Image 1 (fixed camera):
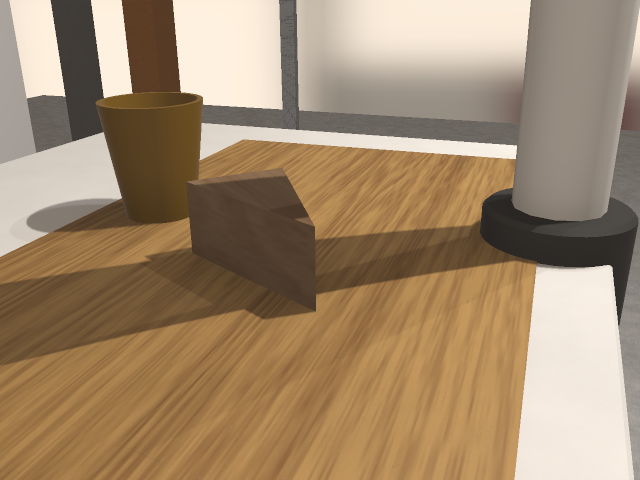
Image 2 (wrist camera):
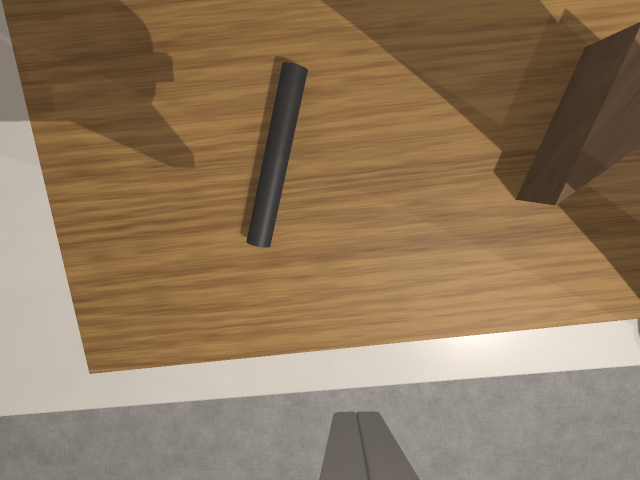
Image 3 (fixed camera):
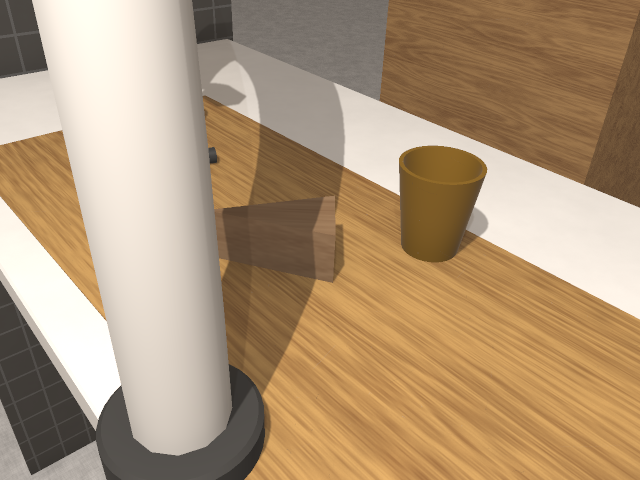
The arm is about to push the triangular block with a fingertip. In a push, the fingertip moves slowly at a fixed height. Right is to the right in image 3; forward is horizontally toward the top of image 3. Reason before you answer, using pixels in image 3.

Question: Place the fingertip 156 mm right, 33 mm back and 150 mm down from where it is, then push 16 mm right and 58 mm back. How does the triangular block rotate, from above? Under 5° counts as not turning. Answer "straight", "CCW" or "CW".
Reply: Center of mass: [291, 236]
Path: [265, 213] to [280, 251]
Looking along the push, its line passes 12 mm right of the center of mass.
Pushing on the right turns it counterclockwise.
Answer: CCW
